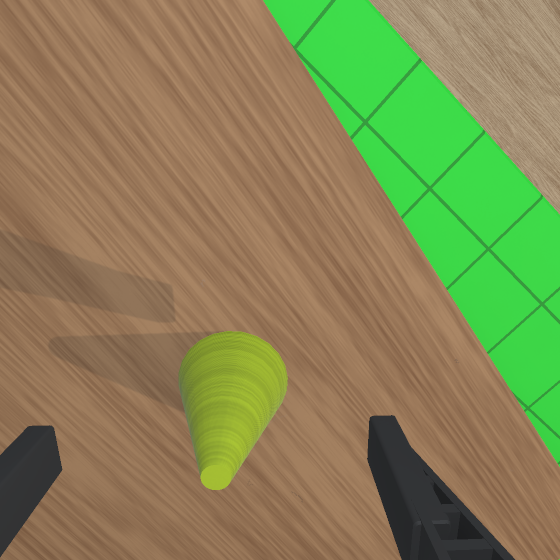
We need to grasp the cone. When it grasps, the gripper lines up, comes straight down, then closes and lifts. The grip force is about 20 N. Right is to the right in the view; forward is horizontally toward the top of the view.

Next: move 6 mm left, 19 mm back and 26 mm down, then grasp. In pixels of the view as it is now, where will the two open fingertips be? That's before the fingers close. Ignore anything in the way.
(85, 444) and (335, 437)

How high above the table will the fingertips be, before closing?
45 mm

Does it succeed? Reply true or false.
true

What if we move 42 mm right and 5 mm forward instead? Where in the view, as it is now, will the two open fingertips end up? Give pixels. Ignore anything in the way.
(184, 433) and (491, 424)

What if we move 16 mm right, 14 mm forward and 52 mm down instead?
(151, 343) and (375, 337)
